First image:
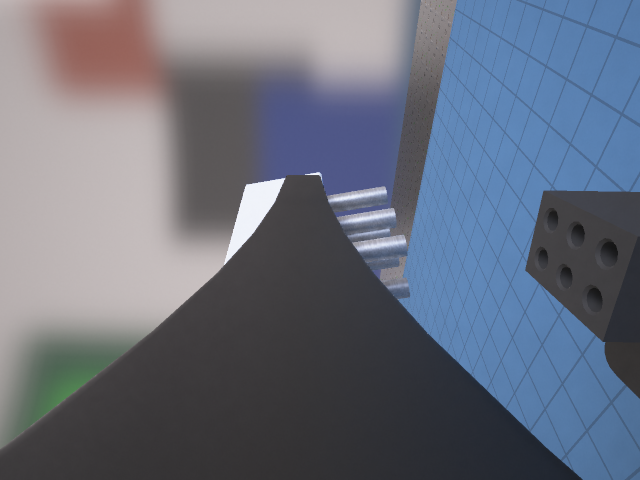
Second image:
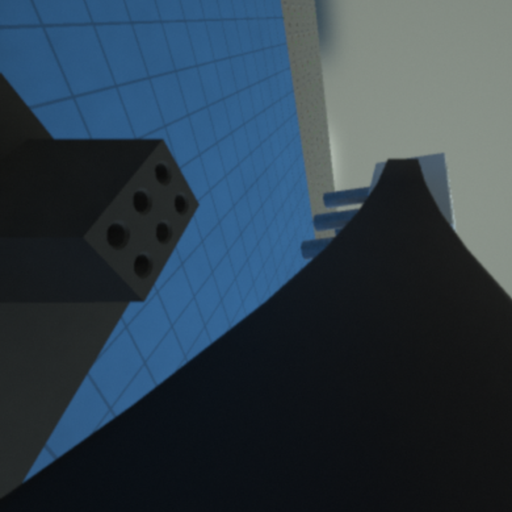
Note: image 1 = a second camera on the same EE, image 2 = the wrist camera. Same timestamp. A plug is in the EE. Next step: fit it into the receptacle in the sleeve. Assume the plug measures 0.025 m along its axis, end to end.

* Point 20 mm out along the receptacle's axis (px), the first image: [454, 254]
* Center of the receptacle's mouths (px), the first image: [569, 256]
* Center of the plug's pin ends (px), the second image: [323, 240]
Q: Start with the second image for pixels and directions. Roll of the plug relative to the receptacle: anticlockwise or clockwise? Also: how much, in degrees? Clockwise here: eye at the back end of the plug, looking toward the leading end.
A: 12° clockwise
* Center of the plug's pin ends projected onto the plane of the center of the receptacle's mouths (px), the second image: [158, 240]
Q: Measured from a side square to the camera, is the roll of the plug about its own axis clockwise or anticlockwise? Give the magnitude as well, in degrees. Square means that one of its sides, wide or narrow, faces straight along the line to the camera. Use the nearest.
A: 35° anticlockwise
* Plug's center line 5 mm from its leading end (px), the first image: [366, 242]
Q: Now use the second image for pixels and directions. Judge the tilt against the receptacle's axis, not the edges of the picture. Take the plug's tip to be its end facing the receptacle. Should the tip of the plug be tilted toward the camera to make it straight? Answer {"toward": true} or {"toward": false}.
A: {"toward": true}
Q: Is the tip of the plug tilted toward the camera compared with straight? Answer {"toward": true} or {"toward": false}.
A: {"toward": false}
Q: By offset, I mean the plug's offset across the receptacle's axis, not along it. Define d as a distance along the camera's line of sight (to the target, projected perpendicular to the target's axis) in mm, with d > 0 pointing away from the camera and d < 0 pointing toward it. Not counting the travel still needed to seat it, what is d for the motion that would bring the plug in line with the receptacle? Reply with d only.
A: -1.2
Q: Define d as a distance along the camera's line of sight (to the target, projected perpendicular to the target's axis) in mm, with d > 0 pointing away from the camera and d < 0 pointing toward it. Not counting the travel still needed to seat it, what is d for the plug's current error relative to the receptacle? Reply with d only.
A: 1.2
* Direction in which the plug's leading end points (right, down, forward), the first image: [0.98, -0.16, -0.08]
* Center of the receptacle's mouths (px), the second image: [154, 217]
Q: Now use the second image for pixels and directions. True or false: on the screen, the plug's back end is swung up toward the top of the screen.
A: True
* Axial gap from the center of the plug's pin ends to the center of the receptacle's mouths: 31.0 mm
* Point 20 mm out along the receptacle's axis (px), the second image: [262, 217]
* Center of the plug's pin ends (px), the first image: [396, 238]
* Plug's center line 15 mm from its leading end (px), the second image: [400, 230]
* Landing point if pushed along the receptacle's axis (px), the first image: [583, 241]
